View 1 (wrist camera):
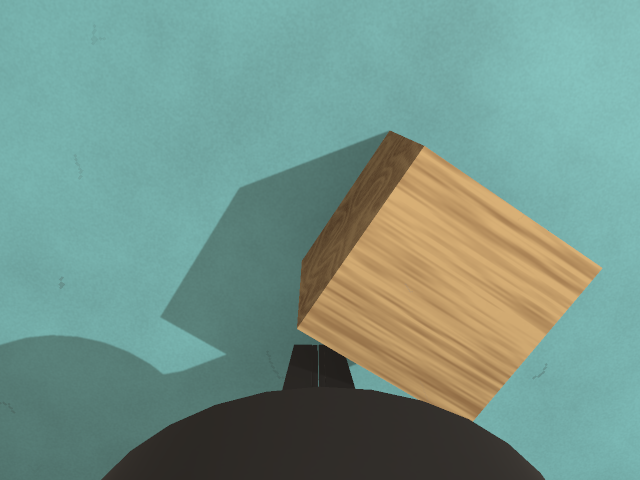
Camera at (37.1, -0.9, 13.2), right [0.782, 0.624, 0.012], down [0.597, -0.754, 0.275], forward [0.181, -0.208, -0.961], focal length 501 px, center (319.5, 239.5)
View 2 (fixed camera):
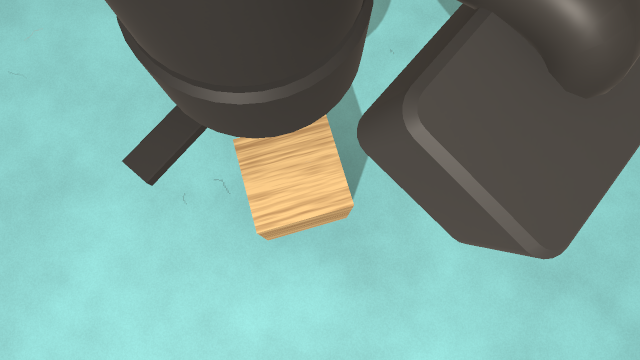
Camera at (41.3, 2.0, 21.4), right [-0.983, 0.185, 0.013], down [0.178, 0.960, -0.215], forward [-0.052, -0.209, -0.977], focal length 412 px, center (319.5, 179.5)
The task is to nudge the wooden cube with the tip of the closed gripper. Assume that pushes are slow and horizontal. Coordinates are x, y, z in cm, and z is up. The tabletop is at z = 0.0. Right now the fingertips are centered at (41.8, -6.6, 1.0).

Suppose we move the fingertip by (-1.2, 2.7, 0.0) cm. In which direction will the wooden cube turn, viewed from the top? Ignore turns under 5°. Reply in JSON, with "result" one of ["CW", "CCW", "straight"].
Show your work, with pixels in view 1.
The push goes from (318, 377) to (347, 277).
In view 1, it goes mostly up.
The center of mass is at (424, 263). Projected to the push's height, it's at (415, 250).
The push's line passes left of the center of mass.
Pushing up, left of the center of mass, turns it clockwise.
Answer: {"result": "CW"}
